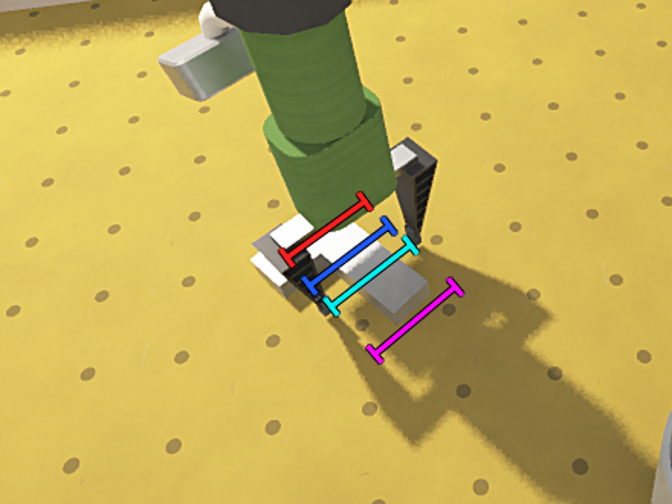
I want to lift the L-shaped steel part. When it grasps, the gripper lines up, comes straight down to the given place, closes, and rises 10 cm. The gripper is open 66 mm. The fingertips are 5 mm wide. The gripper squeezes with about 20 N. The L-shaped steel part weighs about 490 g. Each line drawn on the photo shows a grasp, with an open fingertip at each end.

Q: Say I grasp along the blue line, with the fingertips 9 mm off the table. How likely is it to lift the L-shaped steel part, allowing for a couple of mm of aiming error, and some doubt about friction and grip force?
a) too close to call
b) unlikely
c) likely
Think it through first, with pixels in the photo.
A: Open fingertips: (309, 285) and (388, 225)
Way in: clear.
The fingers overlap it by 7 mm from their tips.
Width at the pads: 30 mm
Once gripped, the pads press on it head-on.
Weight: about 490 g
Center of mass: (342, 261), 8 mm horizontally from the middle of where it's gripped
The pads can hold that.
Answer: c
